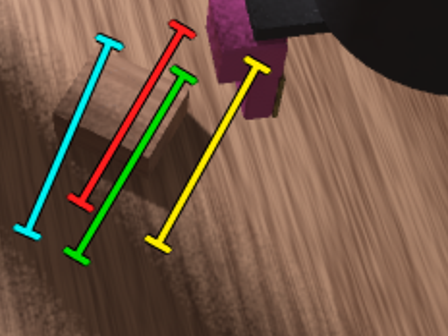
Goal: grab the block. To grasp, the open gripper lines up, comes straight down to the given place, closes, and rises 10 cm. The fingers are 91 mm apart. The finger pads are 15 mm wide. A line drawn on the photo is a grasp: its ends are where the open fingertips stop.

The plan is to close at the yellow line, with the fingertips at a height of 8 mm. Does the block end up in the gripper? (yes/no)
no
